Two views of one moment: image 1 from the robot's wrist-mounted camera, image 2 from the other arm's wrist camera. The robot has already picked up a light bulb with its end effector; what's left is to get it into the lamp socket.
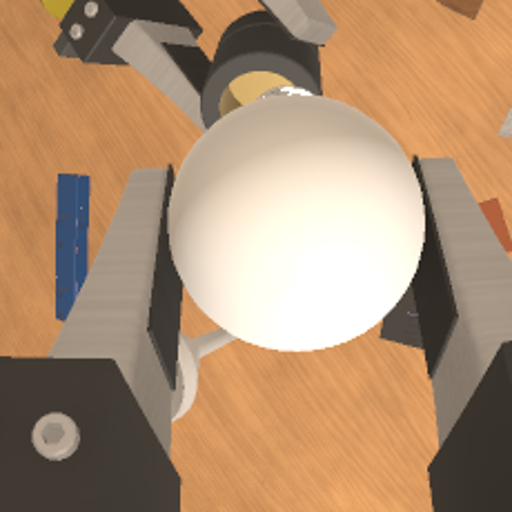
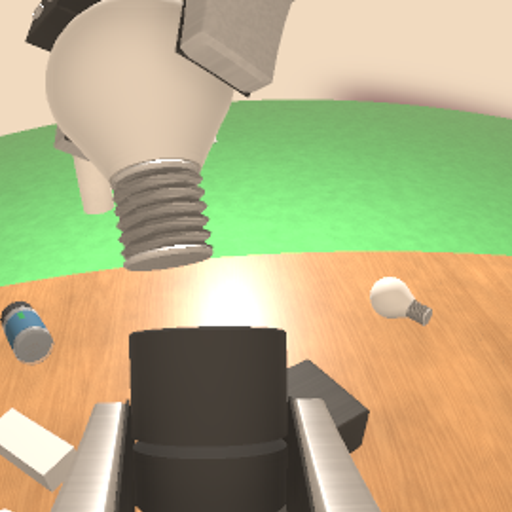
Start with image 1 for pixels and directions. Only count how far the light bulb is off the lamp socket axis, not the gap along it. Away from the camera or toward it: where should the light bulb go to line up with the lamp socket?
Away from it
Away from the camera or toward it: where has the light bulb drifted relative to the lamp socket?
Toward it
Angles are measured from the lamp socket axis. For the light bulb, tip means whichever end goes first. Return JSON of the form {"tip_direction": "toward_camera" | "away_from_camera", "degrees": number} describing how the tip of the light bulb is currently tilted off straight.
{"tip_direction": "away_from_camera", "degrees": 7}
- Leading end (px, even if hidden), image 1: (287, 123)
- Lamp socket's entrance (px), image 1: (261, 109)
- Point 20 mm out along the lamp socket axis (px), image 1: (255, 156)
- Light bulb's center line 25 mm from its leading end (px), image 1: (292, 180)
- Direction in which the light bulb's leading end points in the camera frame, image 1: [0.00, -0.51, 0.86]
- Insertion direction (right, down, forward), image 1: [0.05, -0.61, 0.79]
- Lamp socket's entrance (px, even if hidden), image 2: (207, 331)
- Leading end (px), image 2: (169, 262)
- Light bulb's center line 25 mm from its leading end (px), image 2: (149, 137)
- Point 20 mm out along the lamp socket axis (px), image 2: (204, 220)
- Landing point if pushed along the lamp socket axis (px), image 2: (170, 333)
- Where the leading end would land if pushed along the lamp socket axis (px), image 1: (288, 95)
